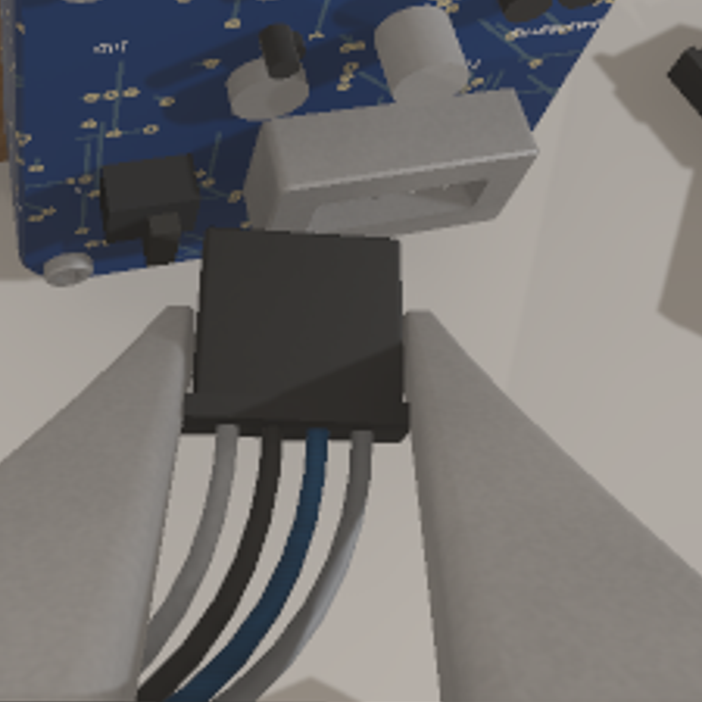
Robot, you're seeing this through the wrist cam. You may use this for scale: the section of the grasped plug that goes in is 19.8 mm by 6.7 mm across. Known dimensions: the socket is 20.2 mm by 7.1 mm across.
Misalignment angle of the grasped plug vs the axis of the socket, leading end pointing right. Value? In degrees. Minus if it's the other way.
15
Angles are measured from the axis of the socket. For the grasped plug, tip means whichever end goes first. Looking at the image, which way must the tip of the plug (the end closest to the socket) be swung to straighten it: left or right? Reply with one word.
left
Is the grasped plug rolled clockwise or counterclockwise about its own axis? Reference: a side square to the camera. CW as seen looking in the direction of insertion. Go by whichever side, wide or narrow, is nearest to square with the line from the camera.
Clockwise
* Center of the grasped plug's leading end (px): [300, 243]
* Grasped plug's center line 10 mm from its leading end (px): [297, 342]
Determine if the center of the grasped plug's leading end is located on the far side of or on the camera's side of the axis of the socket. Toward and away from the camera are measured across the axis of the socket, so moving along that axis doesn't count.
Camera's side
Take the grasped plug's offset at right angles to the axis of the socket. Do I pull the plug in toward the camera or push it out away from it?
Push it out away from the camera, 7.9 mm.
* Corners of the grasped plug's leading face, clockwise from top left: [205, 225], [401, 237], [389, 261], [201, 249]
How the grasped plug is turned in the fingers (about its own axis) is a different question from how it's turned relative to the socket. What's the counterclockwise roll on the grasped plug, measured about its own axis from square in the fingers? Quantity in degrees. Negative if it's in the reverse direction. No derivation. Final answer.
-6
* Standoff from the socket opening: 4.1 mm
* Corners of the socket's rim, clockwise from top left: [316, 205], [491, 178], [472, 208], [305, 235]
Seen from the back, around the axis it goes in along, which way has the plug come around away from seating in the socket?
Counterclockwise
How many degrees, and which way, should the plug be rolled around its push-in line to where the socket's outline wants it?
3° clockwise.
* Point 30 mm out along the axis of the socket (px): [487, 489]
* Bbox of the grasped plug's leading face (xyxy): [201, 225, 401, 261]
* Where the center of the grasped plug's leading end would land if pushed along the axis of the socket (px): [291, 207]
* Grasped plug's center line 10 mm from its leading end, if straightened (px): [324, 338]
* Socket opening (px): [398, 206]
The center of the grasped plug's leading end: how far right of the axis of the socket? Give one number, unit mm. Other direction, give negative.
-11.1
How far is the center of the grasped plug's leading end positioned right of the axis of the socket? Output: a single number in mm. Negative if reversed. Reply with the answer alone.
-11.1
